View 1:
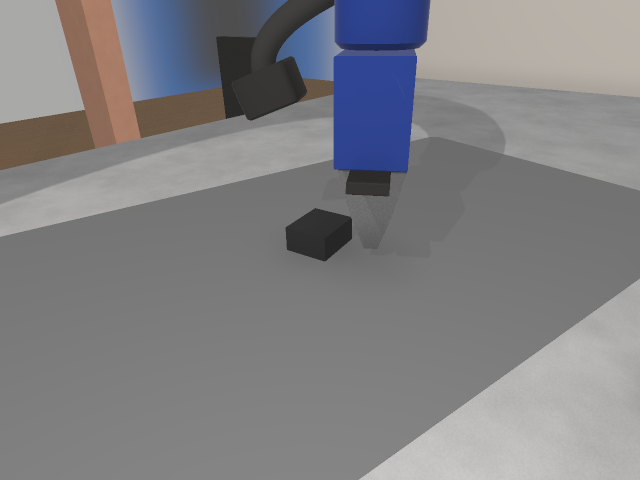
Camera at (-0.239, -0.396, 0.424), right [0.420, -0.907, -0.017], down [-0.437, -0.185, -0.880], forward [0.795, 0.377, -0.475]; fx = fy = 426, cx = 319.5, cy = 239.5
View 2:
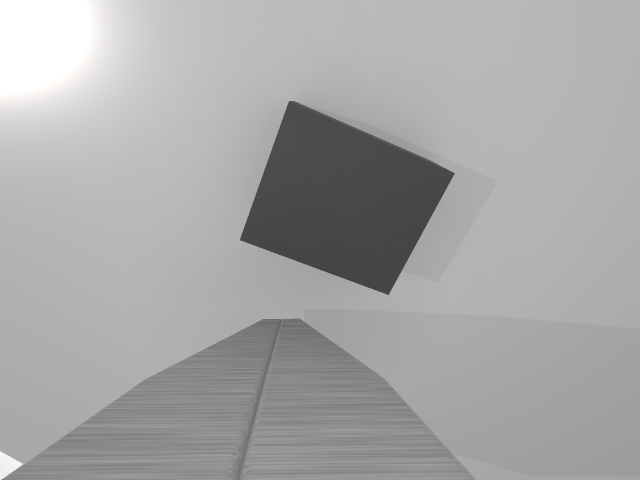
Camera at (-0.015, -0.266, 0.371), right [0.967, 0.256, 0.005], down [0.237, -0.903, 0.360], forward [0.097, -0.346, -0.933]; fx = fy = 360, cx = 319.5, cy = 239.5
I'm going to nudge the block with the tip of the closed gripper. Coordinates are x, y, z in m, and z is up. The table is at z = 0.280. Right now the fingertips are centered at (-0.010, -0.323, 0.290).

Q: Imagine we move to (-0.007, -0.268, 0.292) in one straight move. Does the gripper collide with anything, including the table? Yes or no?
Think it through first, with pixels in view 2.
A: Path of the gripper's tip: (282, 330) to (354, 120)
Height above the table: 0.010 m to 0.012 m
After 0.016 m, a finger hits the block at (331, 272).
Answer: Yes
